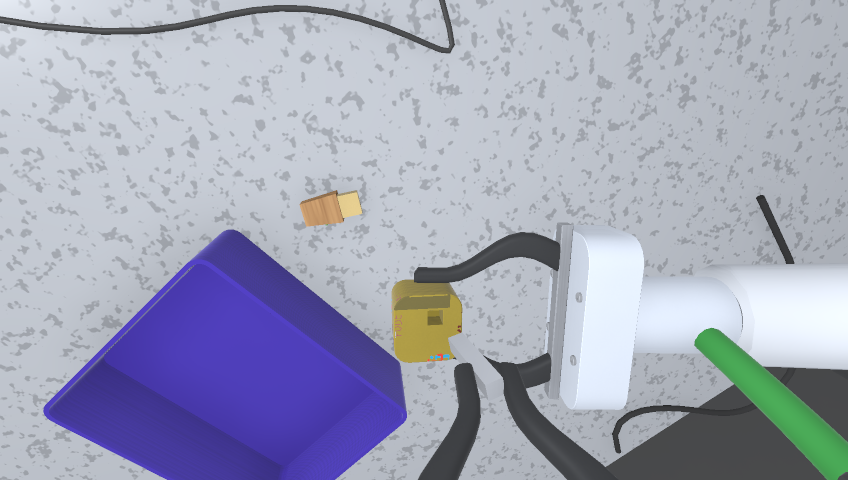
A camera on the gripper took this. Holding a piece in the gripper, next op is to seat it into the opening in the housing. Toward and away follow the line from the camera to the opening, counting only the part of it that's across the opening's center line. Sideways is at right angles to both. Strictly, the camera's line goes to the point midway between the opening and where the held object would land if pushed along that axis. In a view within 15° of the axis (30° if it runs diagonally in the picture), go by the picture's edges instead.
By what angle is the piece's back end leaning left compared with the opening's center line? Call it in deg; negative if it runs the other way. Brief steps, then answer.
Leading end at (456, 341)
30 mm back along its center line: (486, 377)
If it were straight, that would be at (473, 379)
The difference has a component of 12.6 px right
At about 2.54 px/mm, that's 12.6 / 2.54 = 5.0 mm
Its back end leans asin(5.0 / 30) = 10° that way, so its leading end points left
Final answer: -10

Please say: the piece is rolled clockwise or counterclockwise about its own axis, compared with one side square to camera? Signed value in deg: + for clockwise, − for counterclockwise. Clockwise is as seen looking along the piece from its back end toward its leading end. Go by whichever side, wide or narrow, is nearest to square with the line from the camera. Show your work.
Across its leading end, its midline runs from (449, 344) to (463, 339)
Square to the camera, that would run from (450, 347) to (462, 336)
So it's rolled about 23° clockwise
Final answer: 23

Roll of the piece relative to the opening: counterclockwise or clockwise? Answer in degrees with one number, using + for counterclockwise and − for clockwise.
14

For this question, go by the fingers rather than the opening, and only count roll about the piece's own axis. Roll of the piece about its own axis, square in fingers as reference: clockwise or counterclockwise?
Counterclockwise

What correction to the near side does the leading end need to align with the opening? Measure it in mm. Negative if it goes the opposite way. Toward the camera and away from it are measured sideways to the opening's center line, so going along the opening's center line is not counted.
9.3

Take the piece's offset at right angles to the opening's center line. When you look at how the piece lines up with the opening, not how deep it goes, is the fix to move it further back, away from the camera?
No

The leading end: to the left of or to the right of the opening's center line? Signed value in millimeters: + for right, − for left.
5.1

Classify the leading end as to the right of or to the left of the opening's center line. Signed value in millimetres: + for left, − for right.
-5.1

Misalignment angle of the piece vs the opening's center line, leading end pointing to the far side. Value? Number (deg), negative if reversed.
-4

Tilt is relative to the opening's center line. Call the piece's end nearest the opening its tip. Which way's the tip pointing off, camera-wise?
Toward the camera.
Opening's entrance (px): (435, 317)
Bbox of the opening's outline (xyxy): [427, 310, 443, 325]
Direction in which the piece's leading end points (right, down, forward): [-0.30, -0.20, 0.93]
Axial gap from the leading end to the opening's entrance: 12.7 mm
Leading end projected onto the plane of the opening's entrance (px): (451, 329)
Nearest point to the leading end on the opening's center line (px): (439, 329)
